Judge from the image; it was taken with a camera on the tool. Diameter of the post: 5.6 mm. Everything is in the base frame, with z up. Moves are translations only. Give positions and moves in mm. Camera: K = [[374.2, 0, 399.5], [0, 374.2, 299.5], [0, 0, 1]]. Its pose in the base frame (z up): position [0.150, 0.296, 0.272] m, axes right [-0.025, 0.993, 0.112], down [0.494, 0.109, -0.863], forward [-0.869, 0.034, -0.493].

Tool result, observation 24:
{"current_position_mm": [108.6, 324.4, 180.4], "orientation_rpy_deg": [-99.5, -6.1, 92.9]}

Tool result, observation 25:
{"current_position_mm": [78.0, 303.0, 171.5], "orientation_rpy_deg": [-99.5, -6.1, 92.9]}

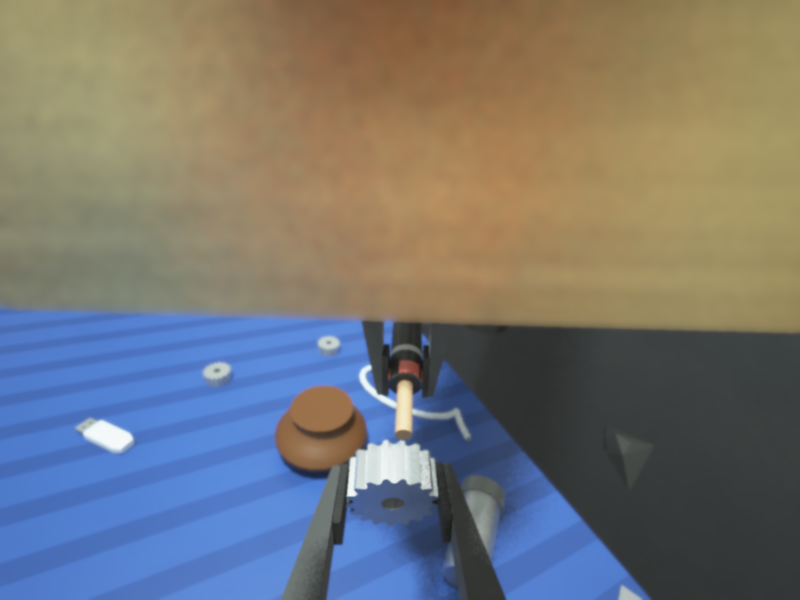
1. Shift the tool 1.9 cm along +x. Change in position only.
[19.0, 0.0, 0.0]

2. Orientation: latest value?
[-99.5, -6.1, 92.9]

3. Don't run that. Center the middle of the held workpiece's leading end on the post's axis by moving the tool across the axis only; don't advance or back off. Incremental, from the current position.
[0.0, 3.1, 0.0]
